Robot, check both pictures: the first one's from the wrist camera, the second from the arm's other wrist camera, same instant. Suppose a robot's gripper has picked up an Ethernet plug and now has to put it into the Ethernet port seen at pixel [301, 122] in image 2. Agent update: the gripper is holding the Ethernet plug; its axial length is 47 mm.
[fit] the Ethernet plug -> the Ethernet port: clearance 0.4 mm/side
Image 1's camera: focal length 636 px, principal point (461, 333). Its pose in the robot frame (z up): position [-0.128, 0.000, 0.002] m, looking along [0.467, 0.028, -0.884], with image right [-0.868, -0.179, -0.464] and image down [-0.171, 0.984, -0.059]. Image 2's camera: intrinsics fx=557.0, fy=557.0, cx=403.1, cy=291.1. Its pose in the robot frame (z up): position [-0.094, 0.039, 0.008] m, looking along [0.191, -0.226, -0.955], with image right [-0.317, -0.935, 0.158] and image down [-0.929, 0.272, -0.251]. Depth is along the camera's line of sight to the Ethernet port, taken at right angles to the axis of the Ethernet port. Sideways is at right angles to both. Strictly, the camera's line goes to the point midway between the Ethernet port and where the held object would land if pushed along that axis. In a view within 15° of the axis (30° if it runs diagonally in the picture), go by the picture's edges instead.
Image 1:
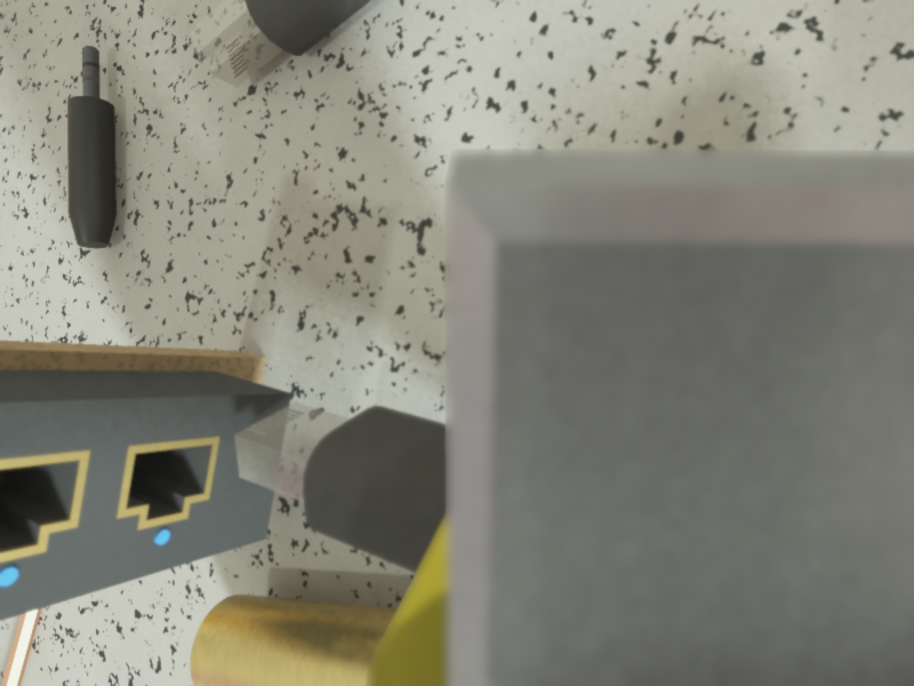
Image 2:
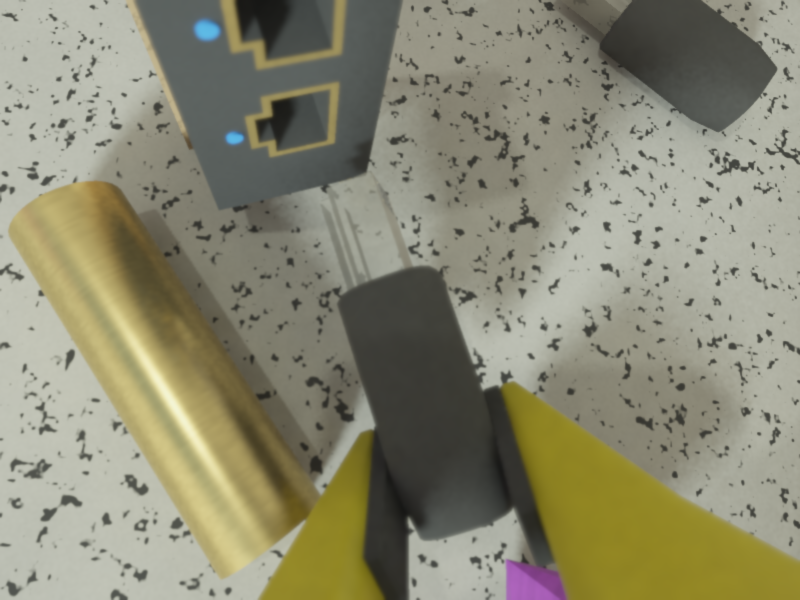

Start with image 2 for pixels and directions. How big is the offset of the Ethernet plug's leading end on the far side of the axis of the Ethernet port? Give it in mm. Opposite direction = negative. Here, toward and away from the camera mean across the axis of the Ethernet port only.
10.1
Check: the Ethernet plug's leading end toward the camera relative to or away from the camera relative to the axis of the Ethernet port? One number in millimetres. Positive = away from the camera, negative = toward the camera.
10.1
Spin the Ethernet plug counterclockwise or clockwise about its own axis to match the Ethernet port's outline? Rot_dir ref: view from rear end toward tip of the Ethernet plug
clockwise
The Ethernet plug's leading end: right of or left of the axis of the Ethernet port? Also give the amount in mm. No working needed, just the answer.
right, 4.5 mm
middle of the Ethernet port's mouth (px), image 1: (171, 474)
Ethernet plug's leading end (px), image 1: (267, 437)
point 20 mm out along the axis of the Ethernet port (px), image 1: (278, 519)
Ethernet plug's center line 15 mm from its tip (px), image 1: (349, 465)
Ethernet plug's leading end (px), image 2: (359, 191)
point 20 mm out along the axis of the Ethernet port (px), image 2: (347, 263)
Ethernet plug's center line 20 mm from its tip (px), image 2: (402, 321)
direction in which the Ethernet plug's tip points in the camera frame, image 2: [-0.32, -0.93, 0.19]
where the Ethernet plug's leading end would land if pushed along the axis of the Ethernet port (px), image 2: (343, 146)
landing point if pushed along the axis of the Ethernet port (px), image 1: (231, 425)
